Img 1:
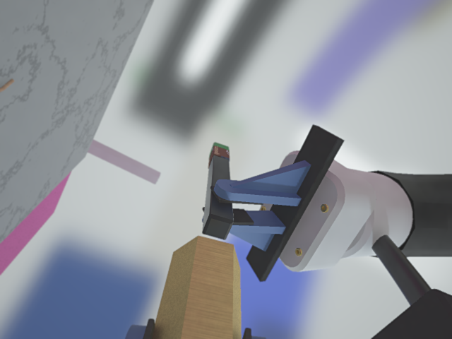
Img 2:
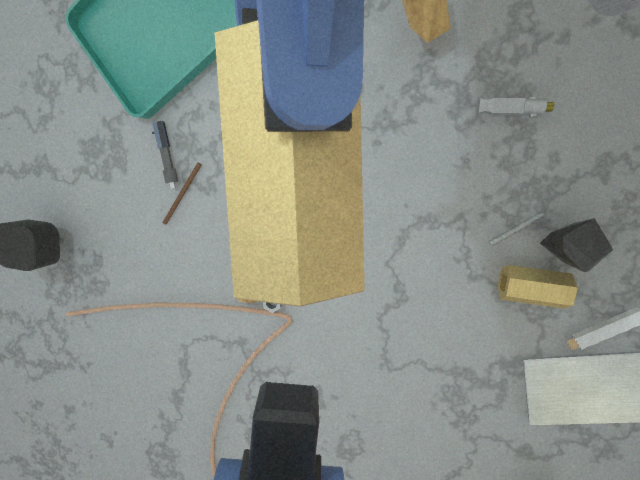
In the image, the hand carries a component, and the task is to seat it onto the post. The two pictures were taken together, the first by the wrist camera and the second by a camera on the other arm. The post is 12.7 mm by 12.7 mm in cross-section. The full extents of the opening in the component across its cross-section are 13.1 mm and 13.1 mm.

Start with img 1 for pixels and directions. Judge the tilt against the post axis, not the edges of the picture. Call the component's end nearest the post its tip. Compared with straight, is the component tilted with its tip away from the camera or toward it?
It's tilted with its tip toward the camera.
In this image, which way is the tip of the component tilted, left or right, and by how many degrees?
Right, 2 degrees
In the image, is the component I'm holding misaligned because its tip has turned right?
Yes
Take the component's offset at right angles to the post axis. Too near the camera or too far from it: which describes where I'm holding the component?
Too near the camera.
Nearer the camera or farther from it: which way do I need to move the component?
Farther from it.
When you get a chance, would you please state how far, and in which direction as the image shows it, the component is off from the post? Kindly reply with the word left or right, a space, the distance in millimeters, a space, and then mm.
left 4.0 mm
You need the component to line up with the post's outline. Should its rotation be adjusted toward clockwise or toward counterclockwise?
It should be adjusted toward clockwise.
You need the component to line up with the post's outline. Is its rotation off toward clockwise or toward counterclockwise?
It's off toward counterclockwise.
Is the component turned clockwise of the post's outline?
No.
